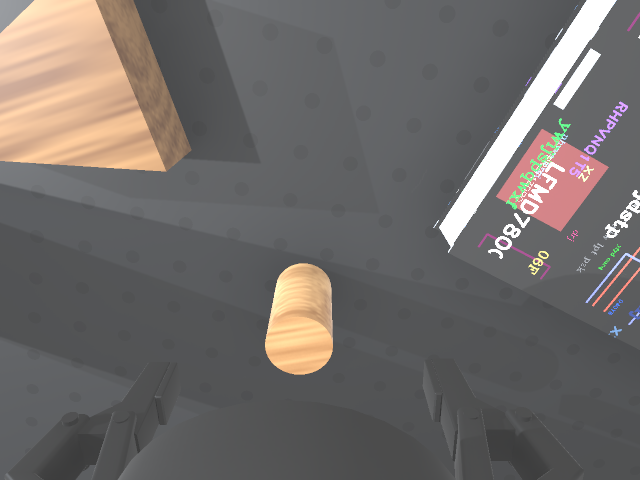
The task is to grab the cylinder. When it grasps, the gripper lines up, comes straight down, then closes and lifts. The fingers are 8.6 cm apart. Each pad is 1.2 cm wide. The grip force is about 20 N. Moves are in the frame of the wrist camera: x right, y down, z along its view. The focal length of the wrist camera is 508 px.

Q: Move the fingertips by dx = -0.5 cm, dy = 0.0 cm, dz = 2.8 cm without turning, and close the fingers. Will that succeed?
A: No
